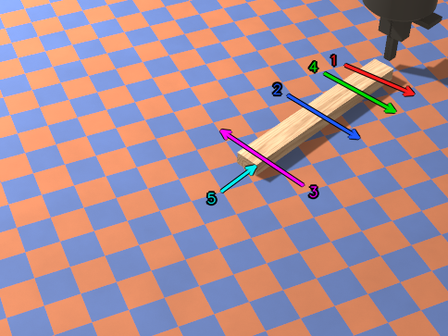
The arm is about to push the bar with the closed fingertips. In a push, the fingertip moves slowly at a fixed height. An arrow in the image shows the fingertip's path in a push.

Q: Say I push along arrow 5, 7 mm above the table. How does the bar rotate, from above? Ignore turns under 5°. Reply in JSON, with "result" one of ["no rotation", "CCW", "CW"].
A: {"result": "no rotation"}

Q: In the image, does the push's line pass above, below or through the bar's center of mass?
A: Through it

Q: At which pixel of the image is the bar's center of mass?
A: (319, 113)

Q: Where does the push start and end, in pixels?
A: From (222, 191) to (254, 166)
